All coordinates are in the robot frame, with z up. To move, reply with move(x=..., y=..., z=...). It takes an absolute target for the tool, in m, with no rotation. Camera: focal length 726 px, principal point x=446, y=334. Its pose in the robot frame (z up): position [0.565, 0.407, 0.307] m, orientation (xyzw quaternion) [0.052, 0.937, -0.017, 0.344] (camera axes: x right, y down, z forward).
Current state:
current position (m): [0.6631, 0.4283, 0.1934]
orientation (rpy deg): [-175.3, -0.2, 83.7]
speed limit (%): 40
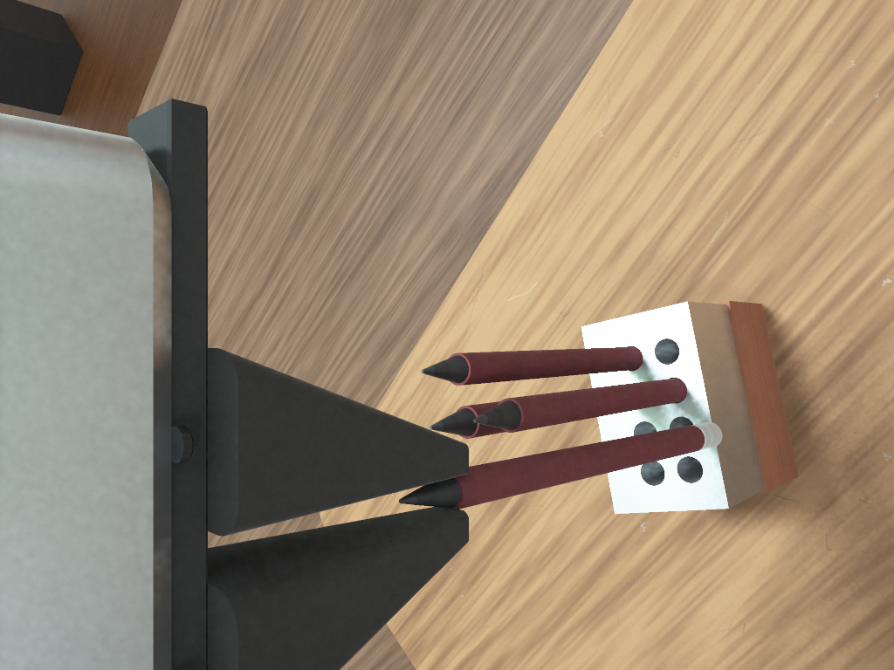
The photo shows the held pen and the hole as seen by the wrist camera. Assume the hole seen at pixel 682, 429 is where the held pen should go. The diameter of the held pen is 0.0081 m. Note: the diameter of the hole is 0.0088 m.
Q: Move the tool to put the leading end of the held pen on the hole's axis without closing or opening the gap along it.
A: move(x=0.6734, y=0.4268, z=0.1934)
